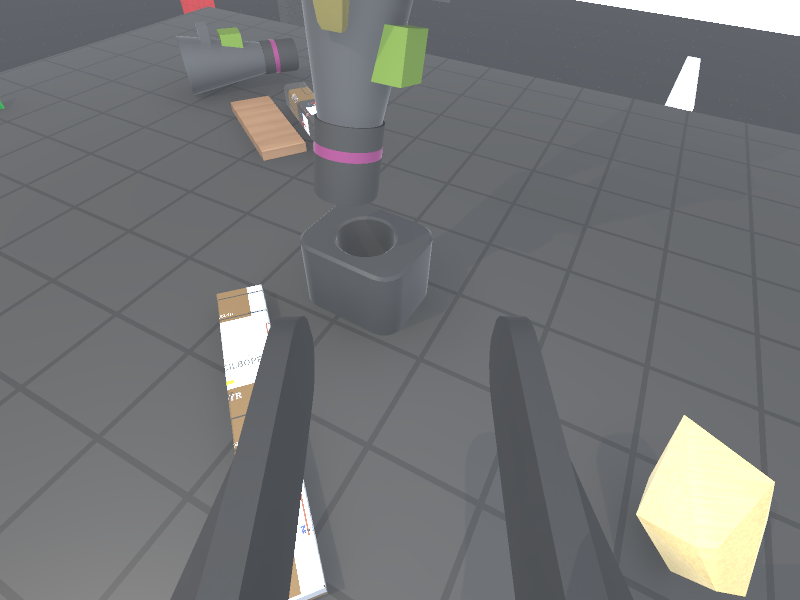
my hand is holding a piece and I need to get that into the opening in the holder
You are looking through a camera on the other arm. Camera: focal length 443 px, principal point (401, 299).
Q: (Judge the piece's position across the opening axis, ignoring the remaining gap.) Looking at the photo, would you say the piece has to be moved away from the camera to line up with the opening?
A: Yes
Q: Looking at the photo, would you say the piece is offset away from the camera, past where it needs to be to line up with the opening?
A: No
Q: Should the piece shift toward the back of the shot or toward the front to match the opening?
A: Toward the back
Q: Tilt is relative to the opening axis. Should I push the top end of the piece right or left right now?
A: Left
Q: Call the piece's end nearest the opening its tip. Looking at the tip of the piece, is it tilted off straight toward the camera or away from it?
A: Toward
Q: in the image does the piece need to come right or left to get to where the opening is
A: right
